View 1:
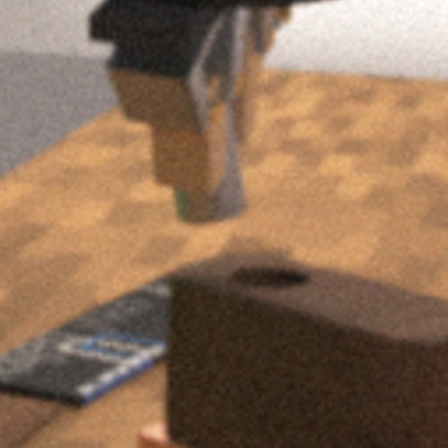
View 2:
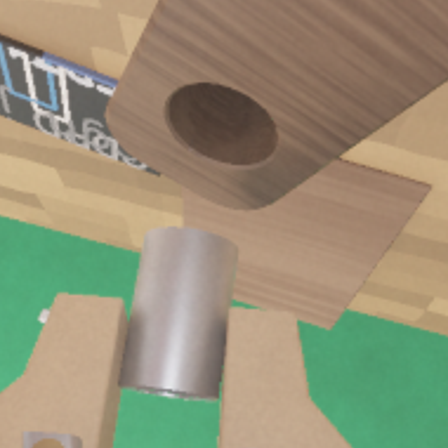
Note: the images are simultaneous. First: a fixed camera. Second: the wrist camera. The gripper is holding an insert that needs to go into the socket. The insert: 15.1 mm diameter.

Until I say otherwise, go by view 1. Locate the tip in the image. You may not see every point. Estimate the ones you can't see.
(212, 211)
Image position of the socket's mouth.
(269, 276)
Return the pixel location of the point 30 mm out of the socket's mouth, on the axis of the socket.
(275, 136)
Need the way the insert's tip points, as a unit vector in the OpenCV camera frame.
[0.18, 0.95, 0.27]
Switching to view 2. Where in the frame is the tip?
(191, 244)
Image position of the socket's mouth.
(221, 130)
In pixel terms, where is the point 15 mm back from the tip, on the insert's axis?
(177, 337)
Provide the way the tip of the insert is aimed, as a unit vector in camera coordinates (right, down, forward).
[0.14, -0.96, 0.23]
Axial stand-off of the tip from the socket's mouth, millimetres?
12.6 mm
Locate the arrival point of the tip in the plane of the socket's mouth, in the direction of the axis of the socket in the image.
(216, 180)
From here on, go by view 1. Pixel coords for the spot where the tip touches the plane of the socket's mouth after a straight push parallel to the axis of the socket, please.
(210, 269)
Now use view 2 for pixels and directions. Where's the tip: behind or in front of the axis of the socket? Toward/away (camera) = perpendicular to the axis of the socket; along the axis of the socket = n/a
Behind
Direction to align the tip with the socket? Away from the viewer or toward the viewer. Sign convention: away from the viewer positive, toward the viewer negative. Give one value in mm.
-12.8
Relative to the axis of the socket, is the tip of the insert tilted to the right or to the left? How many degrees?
12° left
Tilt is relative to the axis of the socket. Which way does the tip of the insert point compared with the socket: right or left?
Left
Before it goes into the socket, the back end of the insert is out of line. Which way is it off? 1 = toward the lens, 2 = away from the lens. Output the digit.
2
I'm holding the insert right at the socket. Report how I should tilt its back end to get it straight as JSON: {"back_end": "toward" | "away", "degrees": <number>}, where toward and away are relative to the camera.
{"back_end": "toward", "degrees": 7}
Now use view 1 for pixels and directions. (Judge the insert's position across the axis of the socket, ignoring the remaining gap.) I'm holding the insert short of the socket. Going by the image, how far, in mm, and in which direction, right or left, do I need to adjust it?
12.5 mm, right
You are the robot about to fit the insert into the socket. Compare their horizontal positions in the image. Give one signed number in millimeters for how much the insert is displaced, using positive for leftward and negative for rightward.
+12.5 mm
